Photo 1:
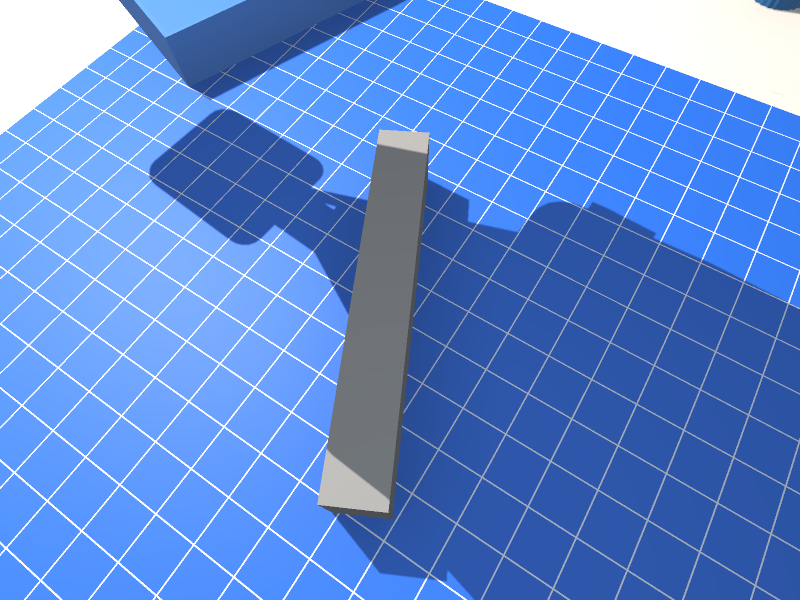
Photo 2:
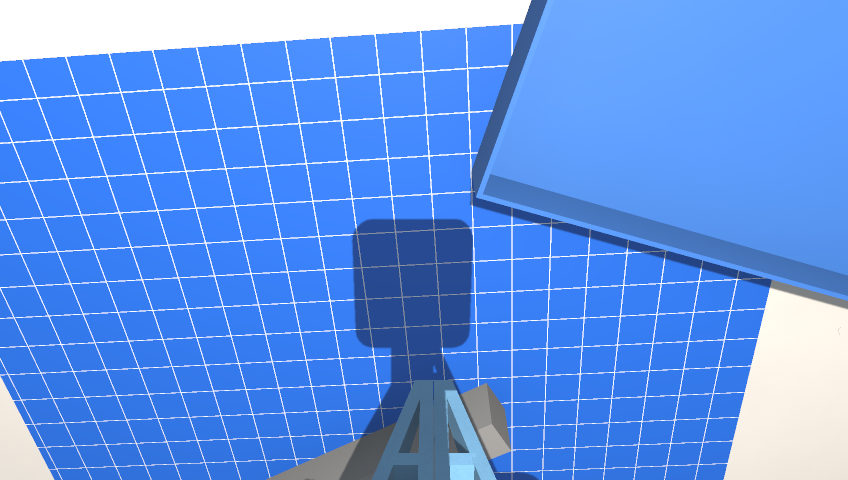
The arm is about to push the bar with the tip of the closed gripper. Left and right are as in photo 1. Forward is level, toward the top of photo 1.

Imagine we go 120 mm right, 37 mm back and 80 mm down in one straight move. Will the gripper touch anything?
No.
